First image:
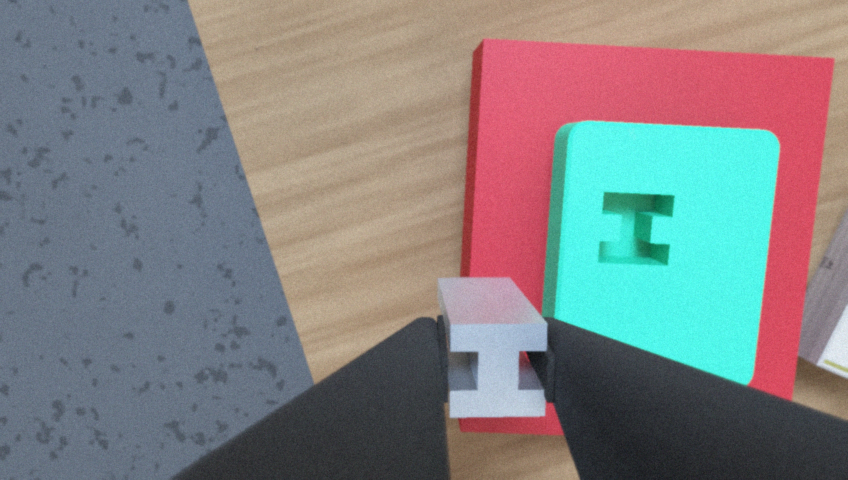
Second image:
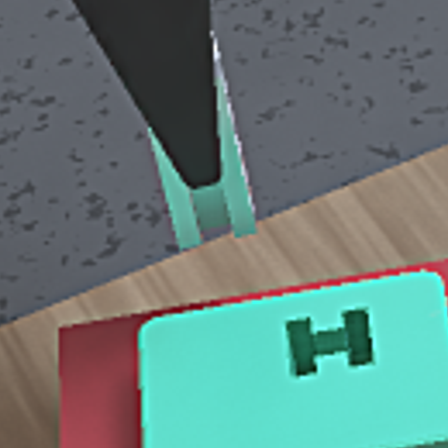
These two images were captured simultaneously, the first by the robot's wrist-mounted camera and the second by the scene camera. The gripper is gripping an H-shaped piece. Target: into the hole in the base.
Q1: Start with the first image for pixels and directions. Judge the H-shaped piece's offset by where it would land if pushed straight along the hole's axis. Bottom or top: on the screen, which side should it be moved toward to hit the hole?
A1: top

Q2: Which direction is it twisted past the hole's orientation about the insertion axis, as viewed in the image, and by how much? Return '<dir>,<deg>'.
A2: counterclockwise,3

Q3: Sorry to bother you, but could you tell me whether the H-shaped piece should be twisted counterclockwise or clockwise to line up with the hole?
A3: Clockwise

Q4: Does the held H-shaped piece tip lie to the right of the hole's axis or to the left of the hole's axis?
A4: Left

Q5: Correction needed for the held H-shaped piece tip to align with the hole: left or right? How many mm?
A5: 30.4 mm right
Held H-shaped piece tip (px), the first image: (473, 312)
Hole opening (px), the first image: (636, 229)
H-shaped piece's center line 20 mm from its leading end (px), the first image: (487, 344)
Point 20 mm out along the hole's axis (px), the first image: (679, 244)
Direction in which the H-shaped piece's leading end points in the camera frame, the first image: [-0.03, -0.14, 0.99]
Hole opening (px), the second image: (329, 342)
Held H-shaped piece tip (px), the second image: (214, 216)
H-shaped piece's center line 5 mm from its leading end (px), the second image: (209, 193)
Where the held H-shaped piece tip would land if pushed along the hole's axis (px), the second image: (220, 239)
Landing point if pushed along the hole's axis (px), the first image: (470, 306)
